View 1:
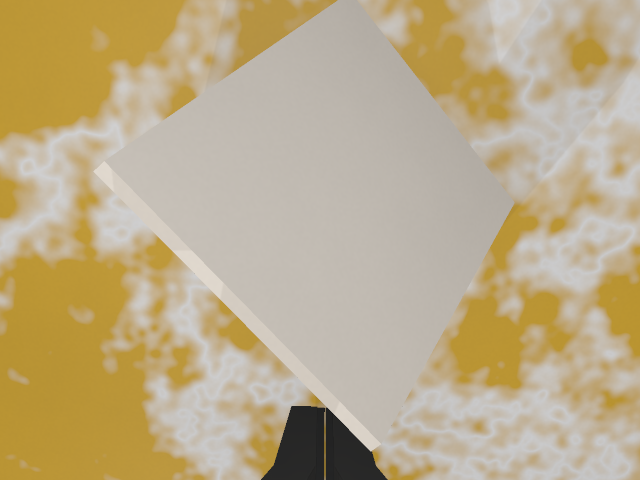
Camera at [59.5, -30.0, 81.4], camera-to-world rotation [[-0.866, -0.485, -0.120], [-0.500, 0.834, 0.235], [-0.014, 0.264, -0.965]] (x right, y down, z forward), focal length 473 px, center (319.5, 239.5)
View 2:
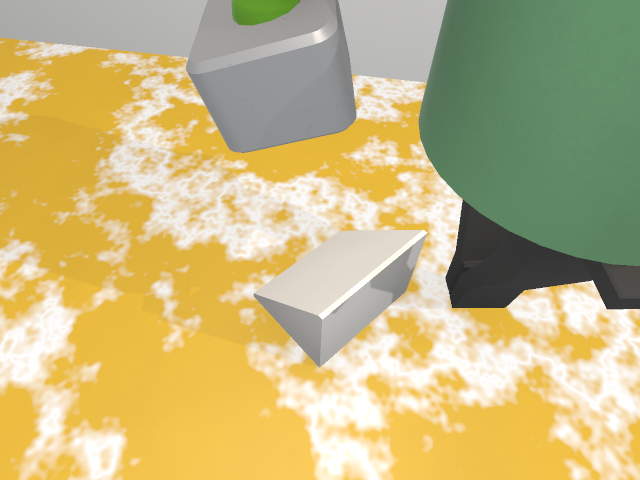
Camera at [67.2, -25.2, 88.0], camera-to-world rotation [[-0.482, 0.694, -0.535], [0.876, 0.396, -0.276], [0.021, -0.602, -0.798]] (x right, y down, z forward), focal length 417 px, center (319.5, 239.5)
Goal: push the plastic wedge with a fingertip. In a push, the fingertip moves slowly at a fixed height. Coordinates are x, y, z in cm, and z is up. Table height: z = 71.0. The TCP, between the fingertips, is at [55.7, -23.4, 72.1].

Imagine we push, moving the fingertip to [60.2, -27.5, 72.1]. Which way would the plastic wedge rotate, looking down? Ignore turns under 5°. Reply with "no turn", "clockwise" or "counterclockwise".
clockwise

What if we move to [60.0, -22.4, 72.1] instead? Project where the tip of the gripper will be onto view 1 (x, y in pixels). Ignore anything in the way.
[135, 398]
